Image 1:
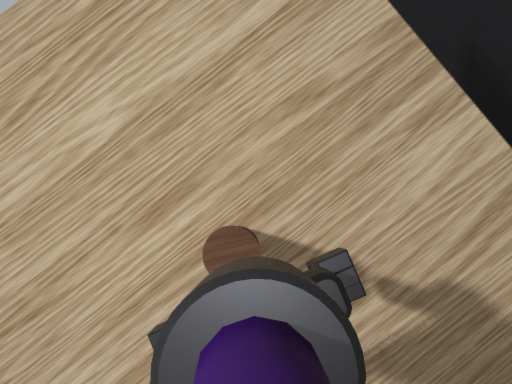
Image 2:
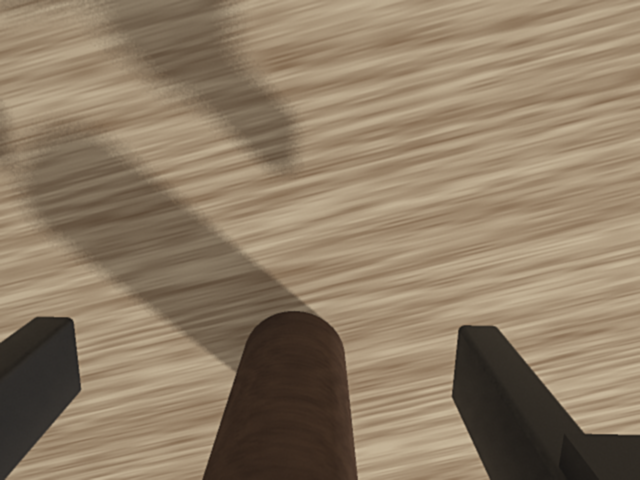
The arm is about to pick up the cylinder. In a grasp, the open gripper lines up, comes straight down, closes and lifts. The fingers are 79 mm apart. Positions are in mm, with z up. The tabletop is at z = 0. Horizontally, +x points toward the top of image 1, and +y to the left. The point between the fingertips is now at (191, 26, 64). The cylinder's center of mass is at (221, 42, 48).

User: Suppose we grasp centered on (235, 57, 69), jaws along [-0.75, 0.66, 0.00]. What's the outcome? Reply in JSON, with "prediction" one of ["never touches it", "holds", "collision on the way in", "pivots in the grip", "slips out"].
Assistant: {"prediction": "slips out"}
